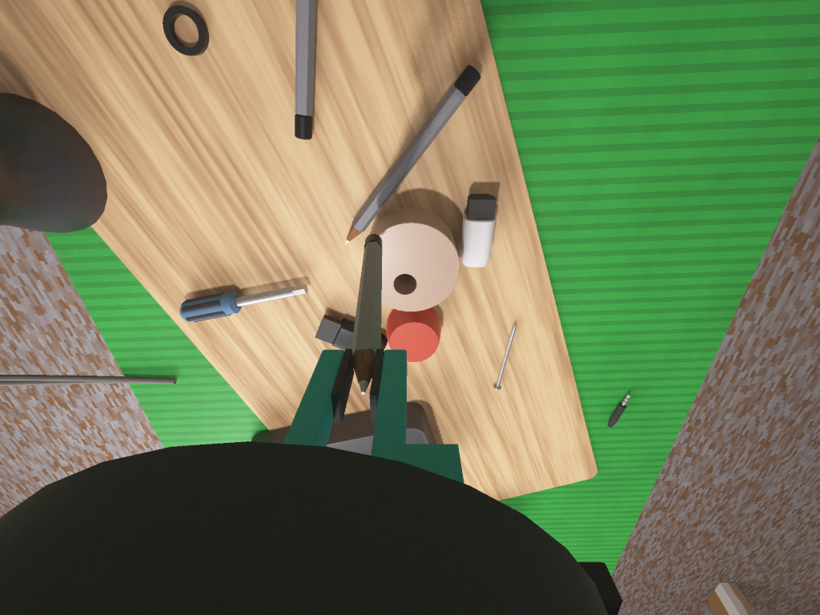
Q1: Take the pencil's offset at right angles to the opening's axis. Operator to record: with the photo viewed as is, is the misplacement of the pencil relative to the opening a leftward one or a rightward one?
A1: Leftward

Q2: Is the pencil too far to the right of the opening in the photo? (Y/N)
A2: N

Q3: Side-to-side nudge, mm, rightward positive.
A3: 23.1 mm

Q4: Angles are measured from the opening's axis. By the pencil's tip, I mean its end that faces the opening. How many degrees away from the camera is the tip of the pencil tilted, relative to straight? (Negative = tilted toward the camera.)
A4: 2°

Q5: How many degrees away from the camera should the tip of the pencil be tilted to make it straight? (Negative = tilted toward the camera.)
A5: -2°

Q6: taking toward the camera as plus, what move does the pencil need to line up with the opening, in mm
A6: -33.2 mm

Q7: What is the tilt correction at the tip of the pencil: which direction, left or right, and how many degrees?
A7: Right, 3°

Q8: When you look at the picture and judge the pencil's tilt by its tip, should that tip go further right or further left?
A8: The tip should go further right.
